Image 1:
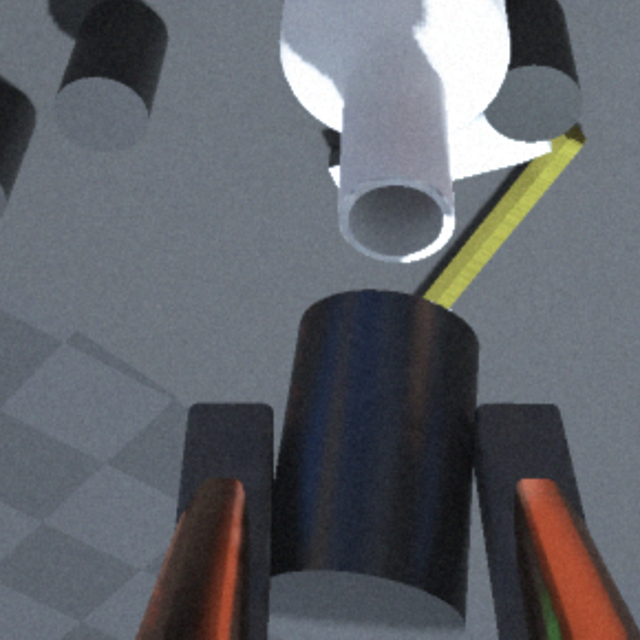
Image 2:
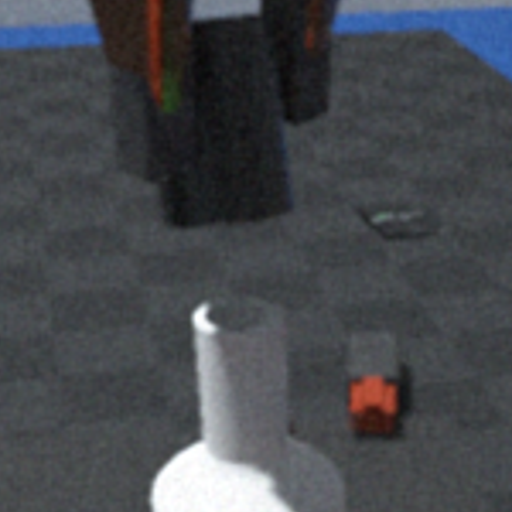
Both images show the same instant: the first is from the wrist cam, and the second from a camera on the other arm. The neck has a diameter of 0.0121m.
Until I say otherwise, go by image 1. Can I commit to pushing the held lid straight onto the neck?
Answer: No. Swing the held lid's back end 6° to the right and 13° nearer to the camera, pivoting on its leading end. Shift the held lid 0.0008 m to the right and 0.0017 m nearer to the camera. Then push it straight on.
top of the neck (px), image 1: [396, 221]
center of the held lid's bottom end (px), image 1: [389, 335]
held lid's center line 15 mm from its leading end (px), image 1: [371, 500]
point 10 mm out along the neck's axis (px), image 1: [396, 297]
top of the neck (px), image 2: [239, 314]
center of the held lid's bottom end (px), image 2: [229, 216]
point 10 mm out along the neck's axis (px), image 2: [236, 244]
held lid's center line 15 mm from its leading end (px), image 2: [211, 95]
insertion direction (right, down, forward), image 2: [-0.02, 0.83, 0.56]
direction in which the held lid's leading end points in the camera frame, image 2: [0.10, 0.93, 0.36]
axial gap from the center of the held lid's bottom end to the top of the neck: 0.0131 m
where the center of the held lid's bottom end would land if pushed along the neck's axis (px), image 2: [234, 309]
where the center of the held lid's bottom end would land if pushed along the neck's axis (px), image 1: [388, 233]
